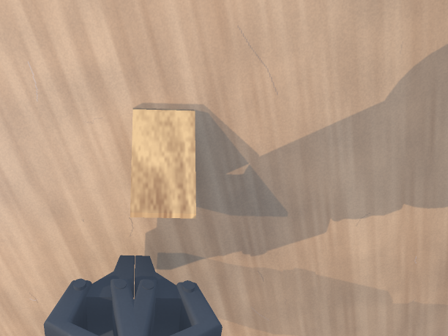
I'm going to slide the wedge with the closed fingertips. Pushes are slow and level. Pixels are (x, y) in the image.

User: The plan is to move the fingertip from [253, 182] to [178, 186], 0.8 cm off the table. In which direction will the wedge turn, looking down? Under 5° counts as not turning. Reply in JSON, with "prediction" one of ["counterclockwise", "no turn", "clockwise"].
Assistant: {"prediction": "clockwise"}
